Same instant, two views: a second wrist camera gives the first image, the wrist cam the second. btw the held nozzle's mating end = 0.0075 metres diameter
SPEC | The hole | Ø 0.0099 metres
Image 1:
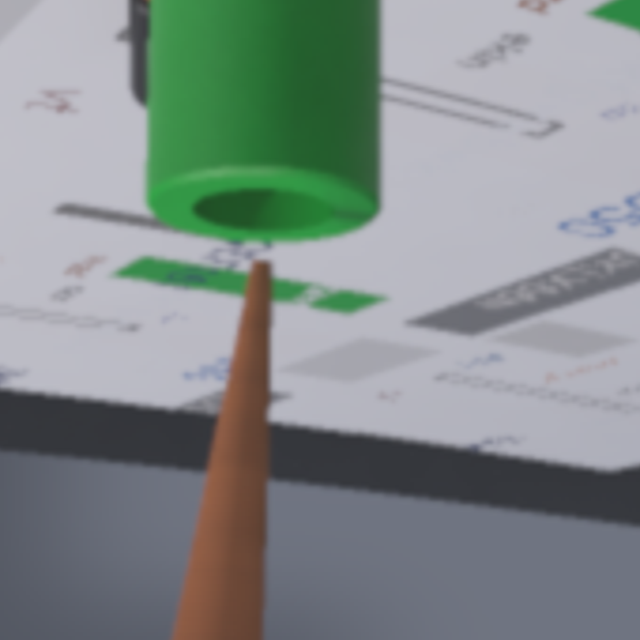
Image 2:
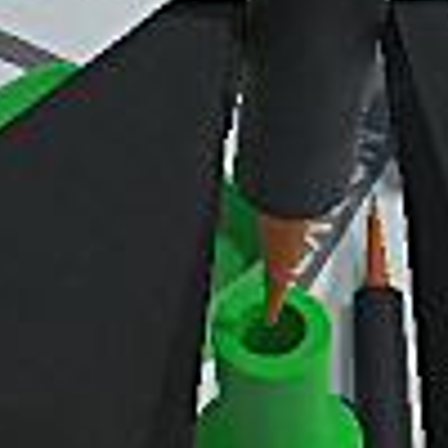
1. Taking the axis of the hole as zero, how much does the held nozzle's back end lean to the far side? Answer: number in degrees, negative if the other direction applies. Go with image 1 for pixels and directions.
-2
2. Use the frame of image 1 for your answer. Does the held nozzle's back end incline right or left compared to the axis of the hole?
Left
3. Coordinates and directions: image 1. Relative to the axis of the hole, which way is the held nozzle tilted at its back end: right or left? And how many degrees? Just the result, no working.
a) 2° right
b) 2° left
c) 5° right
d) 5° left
d
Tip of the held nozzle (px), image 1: (262, 262)
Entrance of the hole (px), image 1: (263, 210)
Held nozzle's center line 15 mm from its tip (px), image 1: (238, 474)
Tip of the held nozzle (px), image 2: (270, 319)
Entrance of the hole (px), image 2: (270, 328)
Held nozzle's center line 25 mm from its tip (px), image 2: (284, 225)
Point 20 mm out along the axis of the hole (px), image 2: (267, 253)
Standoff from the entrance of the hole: 4.1 mm
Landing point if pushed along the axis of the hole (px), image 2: (270, 333)
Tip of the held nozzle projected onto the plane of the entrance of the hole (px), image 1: (263, 206)
